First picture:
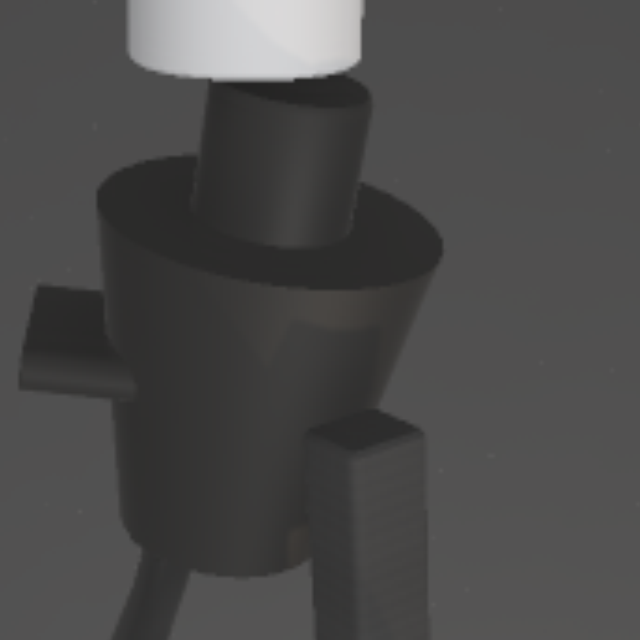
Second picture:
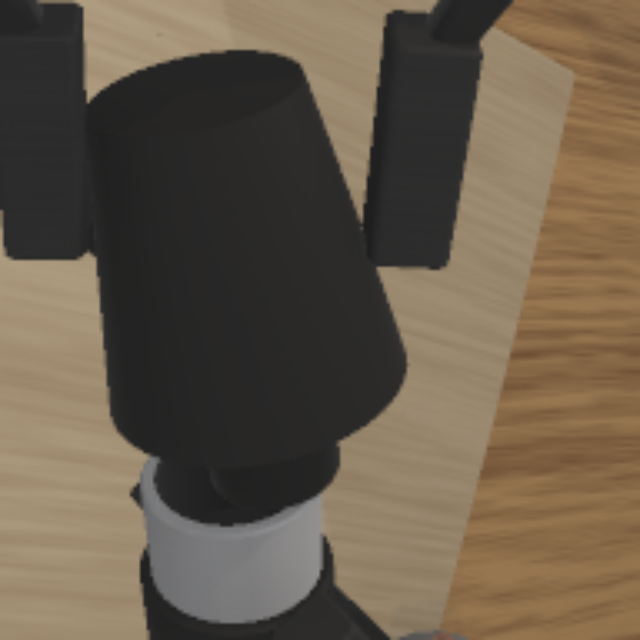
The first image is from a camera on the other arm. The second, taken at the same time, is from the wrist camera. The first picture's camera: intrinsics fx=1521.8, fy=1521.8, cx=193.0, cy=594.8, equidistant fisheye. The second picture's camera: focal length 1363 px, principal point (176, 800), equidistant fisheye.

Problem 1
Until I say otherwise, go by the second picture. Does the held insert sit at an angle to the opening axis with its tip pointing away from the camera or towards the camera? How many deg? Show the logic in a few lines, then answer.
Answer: If it were straight, the held insert would be seen about 49° from end-on
It's seen about 53° from end-on
Its rear end leans 53 - 49 = 4° away from the camera, so its tip points towards the camera
Final answer: 4° towards
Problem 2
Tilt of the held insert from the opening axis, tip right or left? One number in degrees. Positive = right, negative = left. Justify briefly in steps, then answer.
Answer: Tip at (276, 471)
30 mm back along its center line: (226, 238)
If it were straight, that would be at (266, 243)
The difference has a component of 39.9 px left
At about 10.16 px/mm, that's 39.9 / 10.16 = 3.9 mm
Its rear end leans asin(3.9 / 30) = 7° that way, so its tip points right
Final answer: 7
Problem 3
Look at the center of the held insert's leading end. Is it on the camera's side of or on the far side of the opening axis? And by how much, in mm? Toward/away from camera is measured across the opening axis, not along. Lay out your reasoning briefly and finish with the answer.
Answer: The second picture: tip at (276, 471), opening at (230, 473)
The first picture: tip at (292, 81), opening at (244, 57)
Let g be the gap along the axis, d the offset away from the second picture's camera, and s the offset to the right in the second picture
s ≈ 5.3 mm
In the second picture it looks 0.0 mm out along the axis: 0.76 g + 0.65 d - 0.01 s = 0.0
In the first picture it looks 4.3 mm across the axis (right is positive): -0.83 d + 0.56 s = 4.3
Solving: g = 1.4 mm, d = -1.6 mm
Final answer: 1.6 mm to the camera's side
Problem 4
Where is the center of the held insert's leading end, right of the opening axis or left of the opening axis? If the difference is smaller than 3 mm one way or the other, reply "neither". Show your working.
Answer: Tip at (276, 471), opening at (230, 473)
Gap along the axis ≈ 1.5 mm
Pushed straight in, it lands at (276, 480)
Its miss has a component of 46.3 px right
Scale that way ≈ 8.81 px/mm
Offset = 46.3 / 8.81 = 5.3 mm
Final answer: Right
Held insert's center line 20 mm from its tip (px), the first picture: (259, 284)
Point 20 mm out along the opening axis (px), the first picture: (242, 264)
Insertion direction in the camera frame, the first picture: [0.00, -0.85, -0.52]
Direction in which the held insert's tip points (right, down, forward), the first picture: [0.13, -0.81, -0.58]
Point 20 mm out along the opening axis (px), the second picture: (219, 331)
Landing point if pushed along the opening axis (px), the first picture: (293, 66)
